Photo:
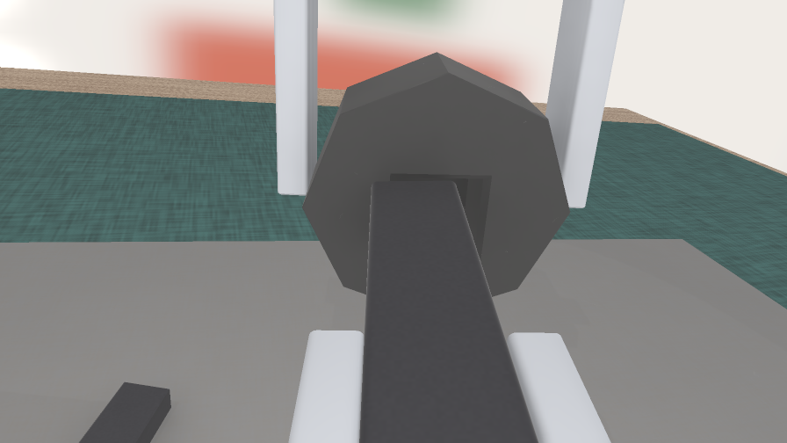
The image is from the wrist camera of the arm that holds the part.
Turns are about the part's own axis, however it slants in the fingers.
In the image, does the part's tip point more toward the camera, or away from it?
away
